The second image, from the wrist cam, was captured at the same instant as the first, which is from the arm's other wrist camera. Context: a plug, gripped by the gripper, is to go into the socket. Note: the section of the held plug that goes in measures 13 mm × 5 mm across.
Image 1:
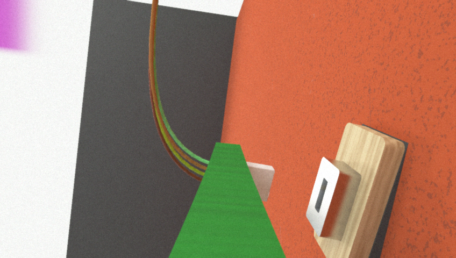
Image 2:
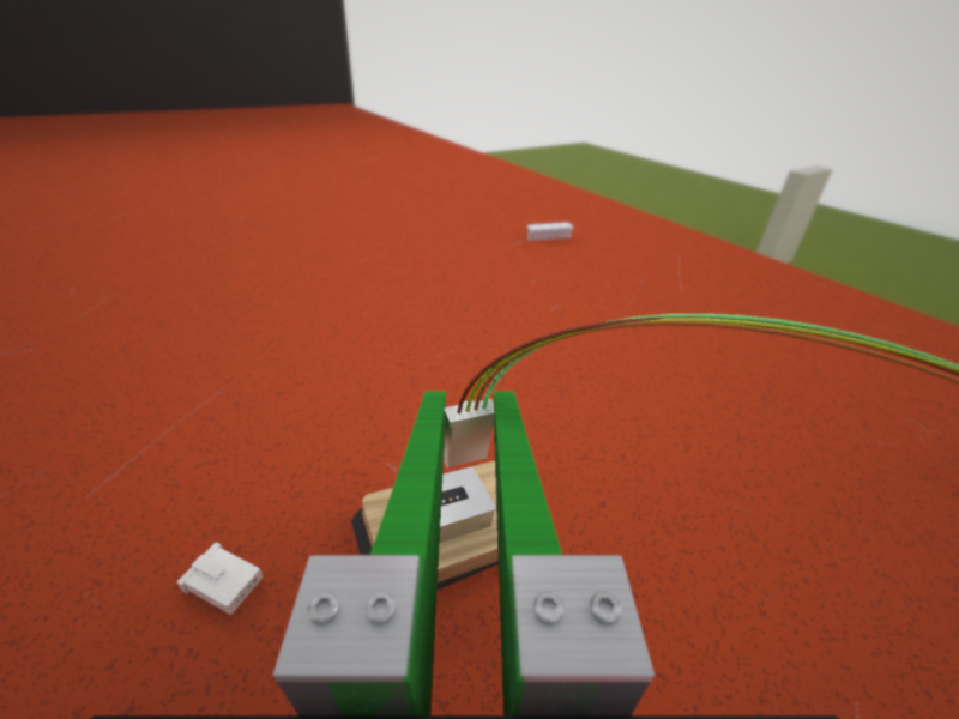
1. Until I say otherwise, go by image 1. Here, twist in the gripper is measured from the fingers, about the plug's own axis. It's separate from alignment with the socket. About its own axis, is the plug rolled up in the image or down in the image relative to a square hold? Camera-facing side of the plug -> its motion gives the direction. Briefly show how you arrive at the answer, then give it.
Across its tip, its midline runs from x=265, y=199 to x=273, y=168
Square in the fingers, that would run from x=264, y=195 to x=275, y=171
So it's rolled about 22° up in the image
Answer: Up
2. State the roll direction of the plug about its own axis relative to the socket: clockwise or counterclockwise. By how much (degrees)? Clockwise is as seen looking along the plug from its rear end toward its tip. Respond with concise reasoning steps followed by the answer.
Across its tip, its midline runs from x=265, y=199 to x=273, y=168
Matched to the socket, that would run from x=266, y=199 to x=273, y=167
So it's rolled about 2° clockwise
Answer: Clockwise, 2°
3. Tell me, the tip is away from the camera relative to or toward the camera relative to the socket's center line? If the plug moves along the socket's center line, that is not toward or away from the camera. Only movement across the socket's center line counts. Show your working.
Image 1: tip at x=269, y=183, socket at x=321, y=195
Image 2: tip at x=464, y=457, socket at x=447, y=497
Let g be the gap along the axis, d the offset away from image 1's camera, and s the offset downward in image 1
s ≈ -0.3 mm
In image 1 it looks 19.2 mm out along the axis: 0.93 g + 0.38 d = 19.2
In image 2 it looks 3.6 mm across the axis (right is positive): -0.71 d - 0.7 s = 3.6
Solving: g = 22.6 mm, d = -4.8 mm
Answer: Toward
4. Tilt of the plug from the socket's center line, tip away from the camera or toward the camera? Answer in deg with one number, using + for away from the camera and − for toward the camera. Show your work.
If it were straight, the plug would be seen about 76° from end-on
It's seen about 73° from end-on
Its rear end leans 76 - 73 = 3° toward the camera, so its tip points away from the camera
Answer: +3
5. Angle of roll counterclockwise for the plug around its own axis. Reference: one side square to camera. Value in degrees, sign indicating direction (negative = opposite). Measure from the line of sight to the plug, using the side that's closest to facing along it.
-20
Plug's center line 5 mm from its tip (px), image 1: x=257, y=181
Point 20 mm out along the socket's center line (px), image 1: x=273, y=185
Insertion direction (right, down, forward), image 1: [0.97, 0.21, 0.09]
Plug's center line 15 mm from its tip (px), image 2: x=469, y=421
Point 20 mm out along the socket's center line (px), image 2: x=452, y=454
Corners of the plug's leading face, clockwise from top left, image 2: x=441, y=455, x=480, y=446, x=487, y=458, x=446, y=468
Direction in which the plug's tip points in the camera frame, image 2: [-0.12, 0.80, 0.59]
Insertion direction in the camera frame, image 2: [-0.11, 0.84, 0.53]
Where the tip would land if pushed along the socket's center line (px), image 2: x=457, y=506
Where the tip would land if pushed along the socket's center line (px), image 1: x=326, y=195
